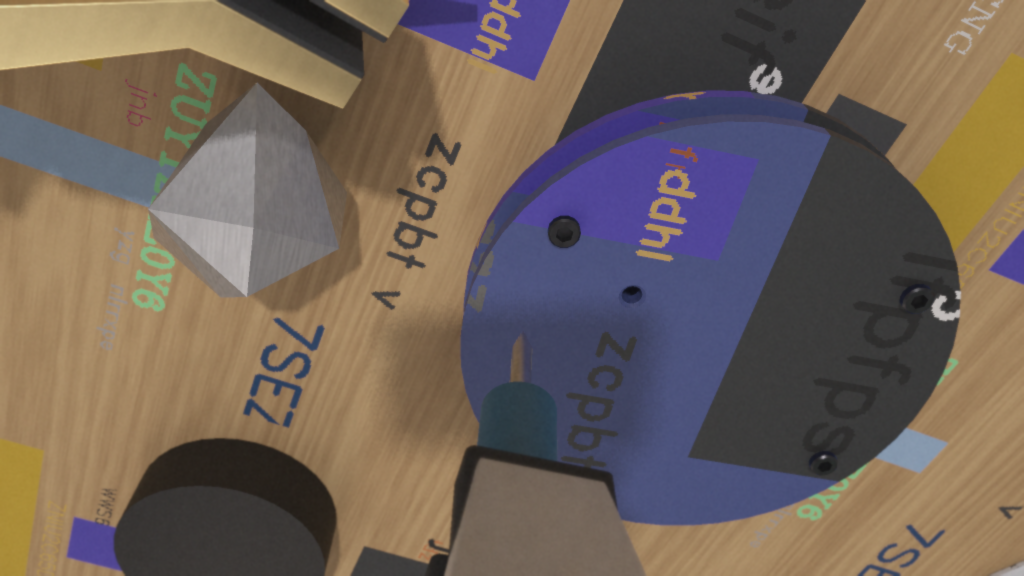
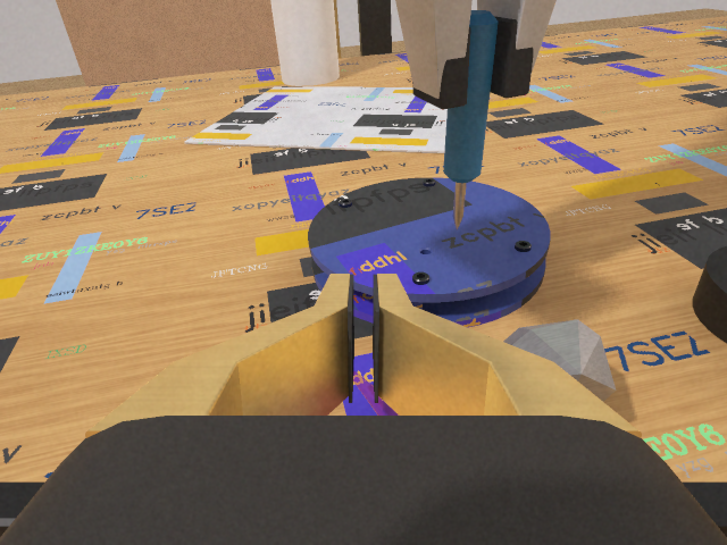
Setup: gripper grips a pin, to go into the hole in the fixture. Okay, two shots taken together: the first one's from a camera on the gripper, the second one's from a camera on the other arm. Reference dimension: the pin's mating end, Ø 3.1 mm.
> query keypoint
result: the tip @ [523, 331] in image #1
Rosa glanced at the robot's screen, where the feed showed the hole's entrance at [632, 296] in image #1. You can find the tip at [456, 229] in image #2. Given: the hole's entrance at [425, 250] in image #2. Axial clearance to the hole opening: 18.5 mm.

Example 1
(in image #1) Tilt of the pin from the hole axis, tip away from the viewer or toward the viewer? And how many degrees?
0 degrees

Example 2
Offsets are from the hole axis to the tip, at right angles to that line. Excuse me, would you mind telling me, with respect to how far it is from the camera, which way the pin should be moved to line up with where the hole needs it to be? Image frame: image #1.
Farther from the camera

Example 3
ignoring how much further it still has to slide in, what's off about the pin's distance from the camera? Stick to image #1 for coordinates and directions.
it's too close
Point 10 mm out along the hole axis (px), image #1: [639, 328]
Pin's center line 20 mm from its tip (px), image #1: [518, 418]
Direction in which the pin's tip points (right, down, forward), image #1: [0.04, -0.54, 0.84]
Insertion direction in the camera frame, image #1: [0.00, -0.54, 0.84]
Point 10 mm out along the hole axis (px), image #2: [425, 225]
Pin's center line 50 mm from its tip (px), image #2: [472, 50]
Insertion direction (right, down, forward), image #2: [0.06, 0.83, 0.55]
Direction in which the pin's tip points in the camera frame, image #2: [0.03, 0.82, 0.58]
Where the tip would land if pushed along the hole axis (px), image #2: [454, 280]
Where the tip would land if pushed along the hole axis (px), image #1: [521, 270]

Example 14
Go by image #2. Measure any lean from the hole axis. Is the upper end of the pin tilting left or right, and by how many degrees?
Right, 2 degrees

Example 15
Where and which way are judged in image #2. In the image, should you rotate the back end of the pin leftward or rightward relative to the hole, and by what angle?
Leftward, 2°

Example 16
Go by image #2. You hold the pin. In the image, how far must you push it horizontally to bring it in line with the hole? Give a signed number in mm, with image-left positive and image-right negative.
+10 mm

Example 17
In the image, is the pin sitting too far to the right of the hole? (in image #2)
Yes
